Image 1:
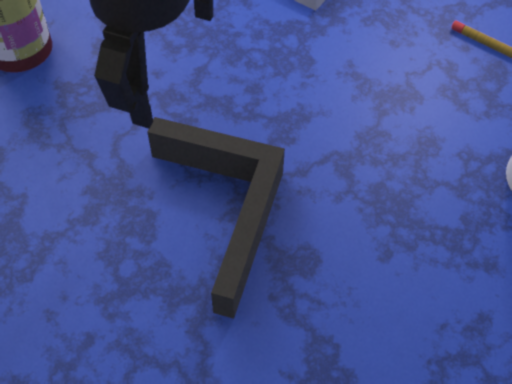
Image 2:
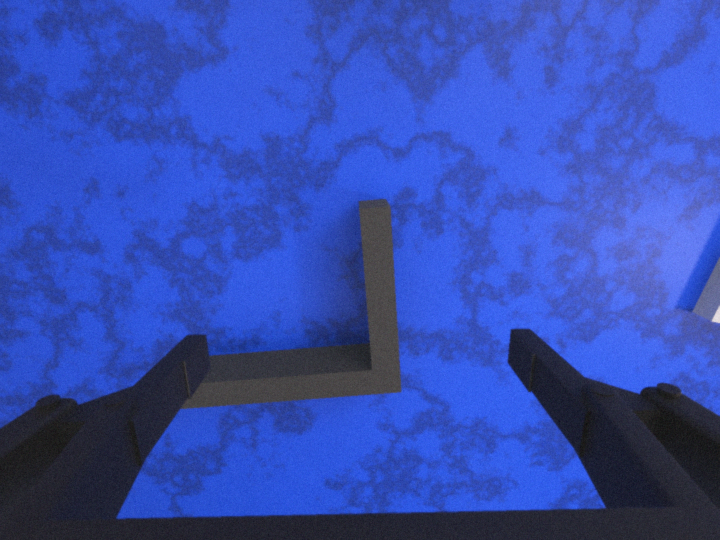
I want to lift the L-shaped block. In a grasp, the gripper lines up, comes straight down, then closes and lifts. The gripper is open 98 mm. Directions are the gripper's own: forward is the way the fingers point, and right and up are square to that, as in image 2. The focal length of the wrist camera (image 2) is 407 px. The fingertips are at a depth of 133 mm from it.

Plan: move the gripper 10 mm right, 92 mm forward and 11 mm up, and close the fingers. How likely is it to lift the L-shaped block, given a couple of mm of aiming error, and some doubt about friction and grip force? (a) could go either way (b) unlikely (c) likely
a
